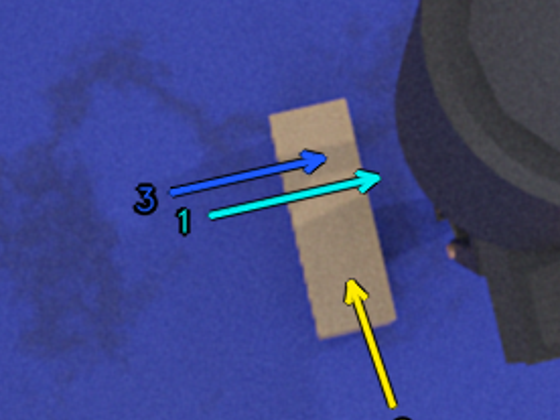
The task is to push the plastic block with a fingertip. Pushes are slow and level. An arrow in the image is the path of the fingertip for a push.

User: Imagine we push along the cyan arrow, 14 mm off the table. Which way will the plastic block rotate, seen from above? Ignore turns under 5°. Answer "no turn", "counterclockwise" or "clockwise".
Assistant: clockwise

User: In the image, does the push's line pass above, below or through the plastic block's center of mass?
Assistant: Above it

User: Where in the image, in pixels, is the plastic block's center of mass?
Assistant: (331, 224)

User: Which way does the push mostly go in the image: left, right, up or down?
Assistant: right
